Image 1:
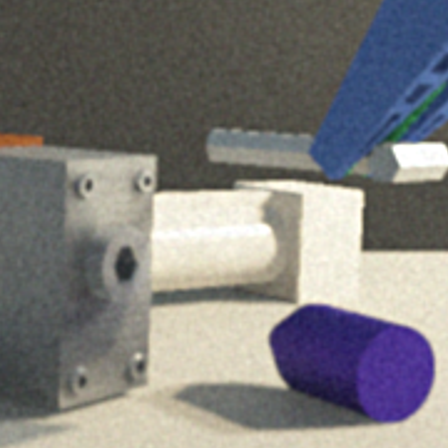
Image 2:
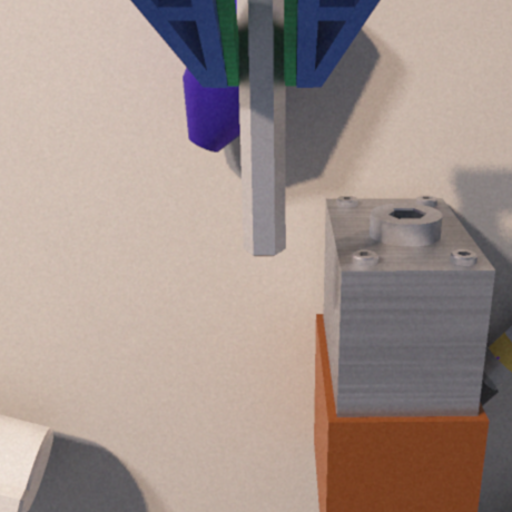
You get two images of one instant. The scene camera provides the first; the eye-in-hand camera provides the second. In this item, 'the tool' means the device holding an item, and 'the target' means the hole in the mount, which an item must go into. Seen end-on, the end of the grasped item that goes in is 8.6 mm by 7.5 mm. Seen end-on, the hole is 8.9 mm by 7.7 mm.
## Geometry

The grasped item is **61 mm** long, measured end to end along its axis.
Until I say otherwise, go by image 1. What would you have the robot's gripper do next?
Shift the item 29.6 mm down in the image and 29.7 mm closer to the camera. Then guide it straight in.
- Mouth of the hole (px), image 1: (126, 264)
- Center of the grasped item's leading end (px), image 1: (214, 145)
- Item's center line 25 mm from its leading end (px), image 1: (303, 152)
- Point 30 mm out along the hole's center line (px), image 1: (239, 278)
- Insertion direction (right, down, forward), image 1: [-0.87, -0.08, 0.49]
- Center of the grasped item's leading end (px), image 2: (264, 251)
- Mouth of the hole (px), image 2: (406, 213)
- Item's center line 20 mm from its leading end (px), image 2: (263, 153)
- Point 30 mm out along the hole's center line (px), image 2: (415, 82)
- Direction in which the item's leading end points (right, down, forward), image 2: [0.00, 0.91, 0.40]
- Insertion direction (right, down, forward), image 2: [0.00, 0.91, 0.40]
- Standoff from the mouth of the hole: 0.2 mm
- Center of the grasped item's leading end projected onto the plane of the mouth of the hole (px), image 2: (264, 251)
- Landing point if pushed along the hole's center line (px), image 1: (213, 145)
